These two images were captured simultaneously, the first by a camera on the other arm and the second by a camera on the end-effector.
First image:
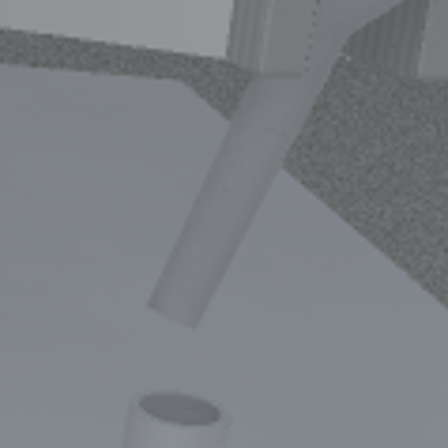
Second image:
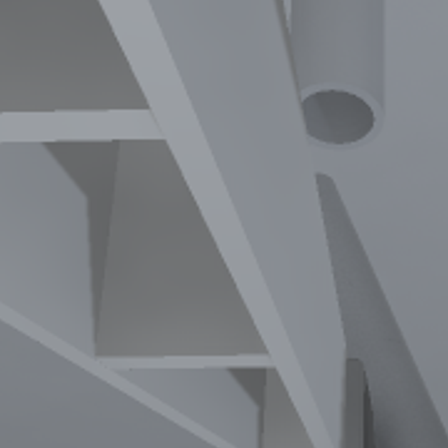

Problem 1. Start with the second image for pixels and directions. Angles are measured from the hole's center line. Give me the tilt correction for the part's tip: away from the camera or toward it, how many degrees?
Toward the camera, 4.3°
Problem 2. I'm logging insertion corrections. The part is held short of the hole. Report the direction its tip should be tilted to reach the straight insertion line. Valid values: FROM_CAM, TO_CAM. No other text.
TO_CAM
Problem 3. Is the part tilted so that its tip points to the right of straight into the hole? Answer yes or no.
no
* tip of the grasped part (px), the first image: (171, 316)
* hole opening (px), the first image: (180, 408)
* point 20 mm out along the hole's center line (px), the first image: (201, 286)
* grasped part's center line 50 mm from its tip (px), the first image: (321, 12)
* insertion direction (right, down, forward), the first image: [-0.13, 0.93, 0.34]
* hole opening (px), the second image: (335, 118)
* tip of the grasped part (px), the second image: (310, 192)
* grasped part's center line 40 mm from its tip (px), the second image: (398, 407)
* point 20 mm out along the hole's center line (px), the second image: (333, 224)
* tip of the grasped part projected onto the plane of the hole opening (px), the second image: (312, 113)
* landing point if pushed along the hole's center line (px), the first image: (156, 407)
